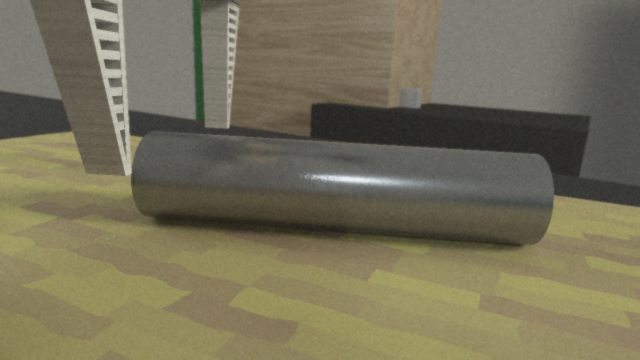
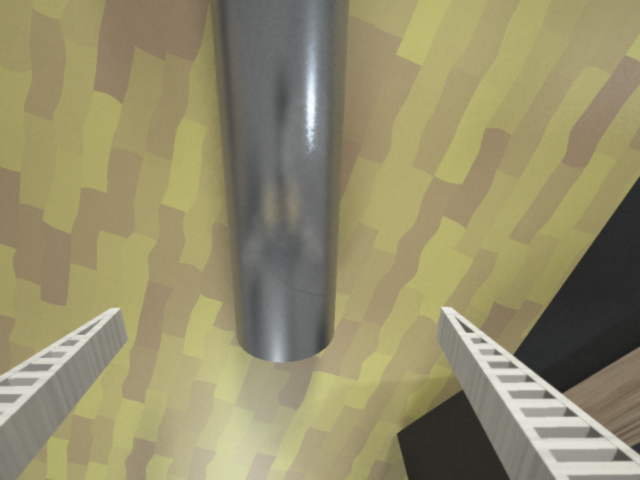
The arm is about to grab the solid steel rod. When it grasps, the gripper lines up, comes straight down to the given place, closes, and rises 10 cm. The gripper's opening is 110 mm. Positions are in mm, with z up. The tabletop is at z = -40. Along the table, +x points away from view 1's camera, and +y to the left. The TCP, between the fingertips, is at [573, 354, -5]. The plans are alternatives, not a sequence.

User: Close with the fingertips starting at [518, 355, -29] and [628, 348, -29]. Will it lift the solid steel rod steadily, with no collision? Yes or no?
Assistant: No

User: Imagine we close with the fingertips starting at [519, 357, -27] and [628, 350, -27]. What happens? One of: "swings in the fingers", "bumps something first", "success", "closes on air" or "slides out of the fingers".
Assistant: swings in the fingers
